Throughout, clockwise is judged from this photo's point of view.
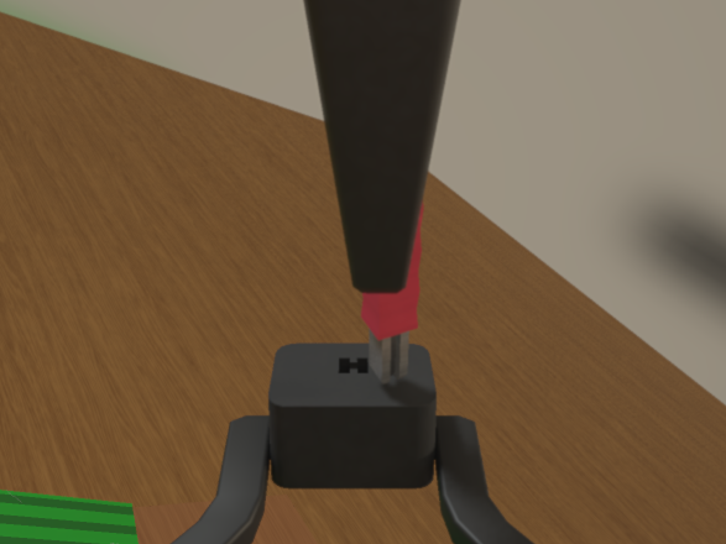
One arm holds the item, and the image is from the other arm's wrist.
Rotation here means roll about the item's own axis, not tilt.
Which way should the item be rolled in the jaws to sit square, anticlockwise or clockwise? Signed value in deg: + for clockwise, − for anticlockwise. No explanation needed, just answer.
28
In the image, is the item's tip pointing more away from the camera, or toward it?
Away
